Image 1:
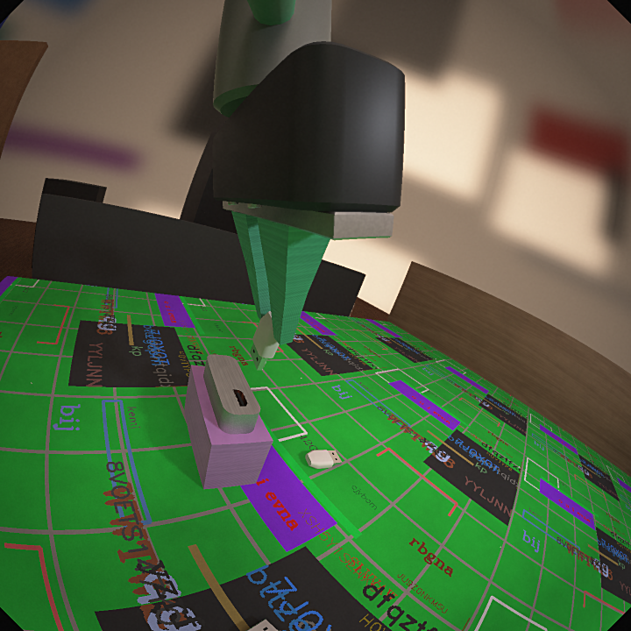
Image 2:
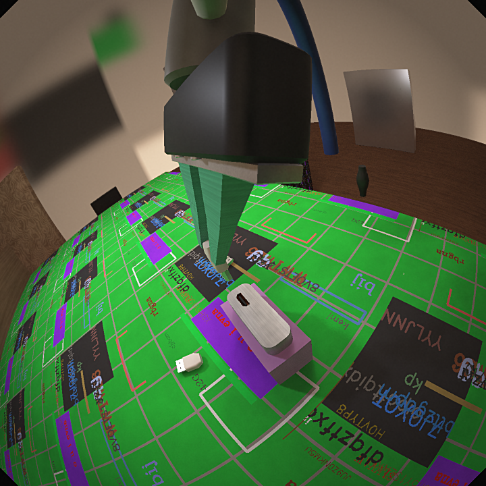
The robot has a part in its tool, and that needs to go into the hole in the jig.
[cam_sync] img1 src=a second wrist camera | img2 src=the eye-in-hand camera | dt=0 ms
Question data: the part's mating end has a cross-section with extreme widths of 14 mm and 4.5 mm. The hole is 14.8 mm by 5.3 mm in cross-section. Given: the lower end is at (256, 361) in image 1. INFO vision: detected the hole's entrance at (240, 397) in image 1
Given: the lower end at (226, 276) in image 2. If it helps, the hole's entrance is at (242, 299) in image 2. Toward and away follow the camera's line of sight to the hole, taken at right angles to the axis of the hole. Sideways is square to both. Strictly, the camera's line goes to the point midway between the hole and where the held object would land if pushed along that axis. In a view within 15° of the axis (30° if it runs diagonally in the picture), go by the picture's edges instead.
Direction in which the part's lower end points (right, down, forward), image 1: [-0.42, 0.83, 0.37]
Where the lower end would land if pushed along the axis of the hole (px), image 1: (244, 401)

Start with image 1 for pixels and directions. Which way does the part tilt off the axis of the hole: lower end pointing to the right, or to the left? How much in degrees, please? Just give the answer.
4 degrees left
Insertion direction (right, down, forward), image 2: [0.30, 0.75, 0.59]

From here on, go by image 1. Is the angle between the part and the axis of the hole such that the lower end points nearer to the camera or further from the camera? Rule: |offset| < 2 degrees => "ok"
Further

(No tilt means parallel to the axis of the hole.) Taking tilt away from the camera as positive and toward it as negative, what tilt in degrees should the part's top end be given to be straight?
+8°
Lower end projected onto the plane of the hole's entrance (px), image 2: (238, 298)
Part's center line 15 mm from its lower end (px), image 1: (266, 338)

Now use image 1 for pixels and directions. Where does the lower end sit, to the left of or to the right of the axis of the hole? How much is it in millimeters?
2.8 mm right

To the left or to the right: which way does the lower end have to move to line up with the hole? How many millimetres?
2.8 mm left
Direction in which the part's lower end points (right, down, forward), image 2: [0.37, 0.80, 0.46]
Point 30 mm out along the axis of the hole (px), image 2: (228, 274)
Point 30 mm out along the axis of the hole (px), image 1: (253, 353)
